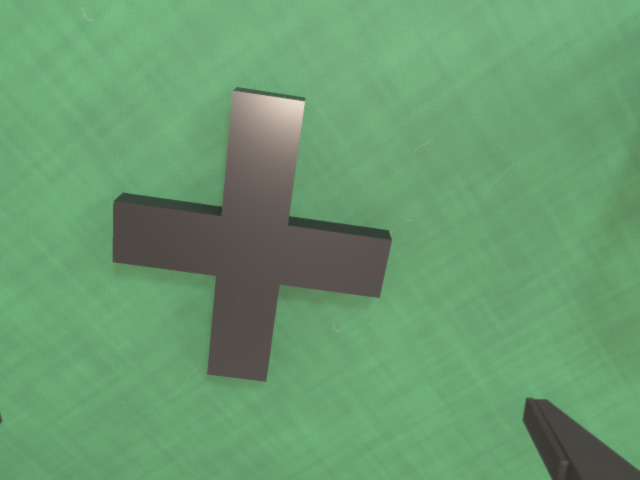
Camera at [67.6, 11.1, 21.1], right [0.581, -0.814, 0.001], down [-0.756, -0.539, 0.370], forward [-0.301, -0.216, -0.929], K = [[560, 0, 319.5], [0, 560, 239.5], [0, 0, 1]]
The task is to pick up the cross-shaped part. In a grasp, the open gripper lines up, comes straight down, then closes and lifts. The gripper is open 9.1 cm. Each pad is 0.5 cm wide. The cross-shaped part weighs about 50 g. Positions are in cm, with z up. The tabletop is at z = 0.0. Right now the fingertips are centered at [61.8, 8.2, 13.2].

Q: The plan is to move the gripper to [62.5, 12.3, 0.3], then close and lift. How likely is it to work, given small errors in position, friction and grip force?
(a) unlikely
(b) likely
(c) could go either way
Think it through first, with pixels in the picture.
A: Open fingertips: [88, 115] and [335, 115]
Their height above the table: 0.3 cm
Way in: clear.
The fingers overlap it by 0.8 cm from their tips.
Width at the pads: 2.5 cm
Once gripped, the pads press on it about 5° from head-on.
Weight: about 50 g
Center of mass: [252, 245], 5.2 cm horizontally from the middle of where it's gripped
The pads can hold that.
Answer: b
